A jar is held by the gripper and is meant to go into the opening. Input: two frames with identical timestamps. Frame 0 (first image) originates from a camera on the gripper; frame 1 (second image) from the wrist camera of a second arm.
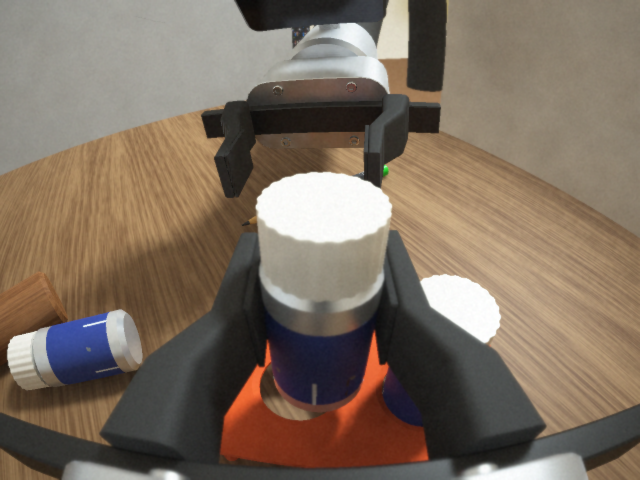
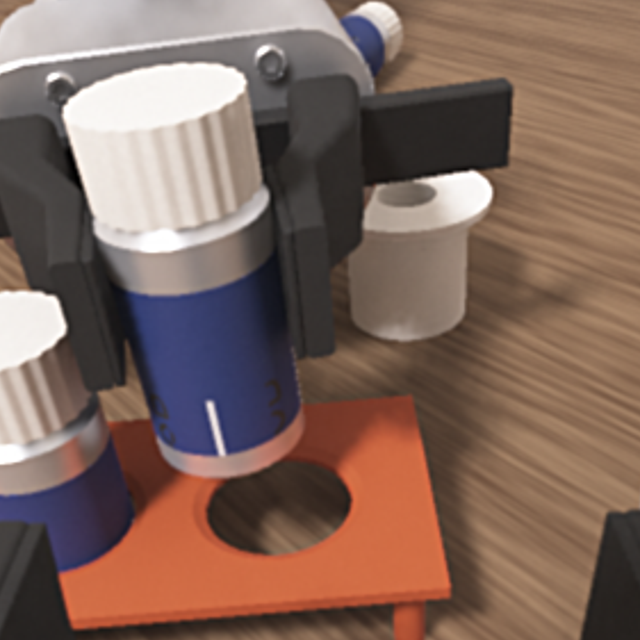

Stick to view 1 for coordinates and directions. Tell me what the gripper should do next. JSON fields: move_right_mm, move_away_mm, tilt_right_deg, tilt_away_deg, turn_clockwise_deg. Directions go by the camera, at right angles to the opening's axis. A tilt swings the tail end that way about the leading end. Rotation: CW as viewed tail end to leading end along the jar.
{"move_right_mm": -5.2, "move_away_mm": 4.9, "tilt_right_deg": -2, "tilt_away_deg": 0, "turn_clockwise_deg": 0}
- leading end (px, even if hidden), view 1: (318, 376)
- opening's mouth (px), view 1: (300, 381)
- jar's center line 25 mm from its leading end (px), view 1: (320, 315)
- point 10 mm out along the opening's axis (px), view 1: (298, 363)
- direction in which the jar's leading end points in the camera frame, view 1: [-0.02, 0.80, 0.59]
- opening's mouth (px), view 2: (278, 498)
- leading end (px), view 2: (233, 439)
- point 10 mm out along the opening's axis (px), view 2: (271, 451)
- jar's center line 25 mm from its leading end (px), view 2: (202, 300)
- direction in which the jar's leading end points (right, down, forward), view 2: [0.11, 0.71, 0.69]
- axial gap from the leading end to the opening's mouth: 10 mm
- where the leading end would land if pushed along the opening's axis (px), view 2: (242, 486)
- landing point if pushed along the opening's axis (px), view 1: (319, 394)
